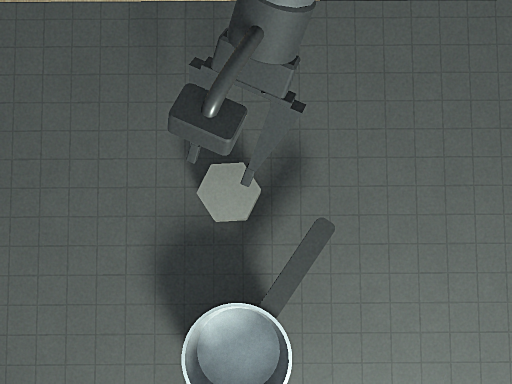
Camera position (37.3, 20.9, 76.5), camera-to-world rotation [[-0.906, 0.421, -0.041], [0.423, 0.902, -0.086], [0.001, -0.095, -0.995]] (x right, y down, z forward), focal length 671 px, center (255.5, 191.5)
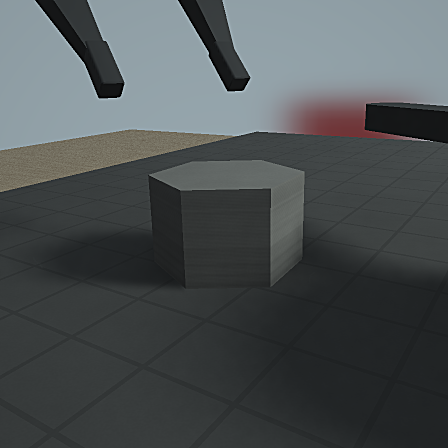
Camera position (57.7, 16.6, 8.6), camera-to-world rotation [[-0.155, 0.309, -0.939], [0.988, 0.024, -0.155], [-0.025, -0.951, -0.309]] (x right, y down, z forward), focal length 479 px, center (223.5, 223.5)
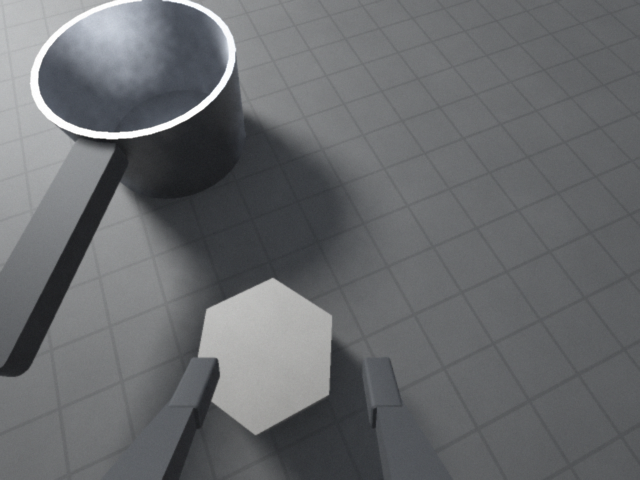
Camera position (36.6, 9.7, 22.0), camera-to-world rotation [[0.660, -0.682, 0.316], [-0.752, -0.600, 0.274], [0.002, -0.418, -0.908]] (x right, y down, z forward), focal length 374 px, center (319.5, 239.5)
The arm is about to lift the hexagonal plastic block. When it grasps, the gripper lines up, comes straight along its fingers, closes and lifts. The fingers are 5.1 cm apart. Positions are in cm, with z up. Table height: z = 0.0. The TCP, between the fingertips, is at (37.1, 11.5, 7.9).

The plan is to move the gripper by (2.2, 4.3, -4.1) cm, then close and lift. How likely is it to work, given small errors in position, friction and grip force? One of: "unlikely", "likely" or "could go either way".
unlikely

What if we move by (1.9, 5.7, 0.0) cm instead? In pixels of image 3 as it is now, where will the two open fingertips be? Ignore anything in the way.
(160, 236) and (283, 236)

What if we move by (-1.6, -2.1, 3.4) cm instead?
(196, 463) and (404, 463)

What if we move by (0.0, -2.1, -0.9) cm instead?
(264, 409) and (404, 409)
